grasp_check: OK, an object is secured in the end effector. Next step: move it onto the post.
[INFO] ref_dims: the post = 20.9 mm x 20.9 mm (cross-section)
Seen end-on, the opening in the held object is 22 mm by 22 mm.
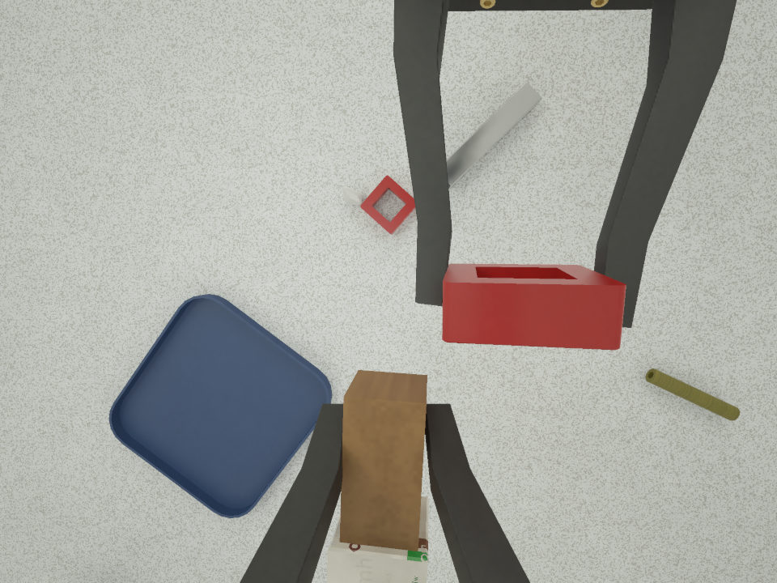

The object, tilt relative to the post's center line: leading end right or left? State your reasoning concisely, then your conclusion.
Leading end at (517, 324)
10 mm back along its center line: (519, 286)
If it were straight, that would be at (521, 286)
The difference has a component of 1.8 px left
At about 4.04 px/mm, that's 1.8 / 4.04 = 0.4 mm
Its tail end leans asin(0.4 / 10) = 2° that way, so its leading end points right
=> right
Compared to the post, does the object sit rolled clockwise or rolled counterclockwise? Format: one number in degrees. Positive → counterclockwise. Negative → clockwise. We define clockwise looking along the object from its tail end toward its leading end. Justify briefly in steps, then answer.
Across its leading end, its midline runs from (445, 322) to (595, 327)
Matched to the post, that would run from (445, 323) to (593, 325)
So it's rolled about 5° clockwise
=> -5
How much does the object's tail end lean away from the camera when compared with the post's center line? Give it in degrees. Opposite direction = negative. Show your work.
If it were straight, the object would be seen about 79° from end-on
It's seen about 76° from end-on
Its tail end leans 79 - 76 = 3° closer to the camera, so its leading end points farther from the camera
=> -3
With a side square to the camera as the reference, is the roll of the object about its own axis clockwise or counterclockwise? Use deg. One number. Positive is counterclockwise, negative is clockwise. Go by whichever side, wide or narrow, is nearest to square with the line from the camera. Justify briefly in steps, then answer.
Across its leading end, its midline runs from (445, 322) to (595, 327)
Square to the camera, that would run from (446, 319) to (597, 329)
So it's rolled about 7° counterclockwise
=> 7
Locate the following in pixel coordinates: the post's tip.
(388, 384)
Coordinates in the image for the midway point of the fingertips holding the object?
(516, 314)
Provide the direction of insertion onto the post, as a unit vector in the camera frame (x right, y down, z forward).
[-0.04, 0.99, 0.14]
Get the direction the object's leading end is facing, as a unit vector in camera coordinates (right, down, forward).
[0.01, 0.98, 0.18]
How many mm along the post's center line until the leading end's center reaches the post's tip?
19.2 mm
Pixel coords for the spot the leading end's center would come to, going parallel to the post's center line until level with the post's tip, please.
(511, 394)
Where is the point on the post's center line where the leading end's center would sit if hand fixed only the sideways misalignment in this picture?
(391, 316)
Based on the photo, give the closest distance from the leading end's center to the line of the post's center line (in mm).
33.1
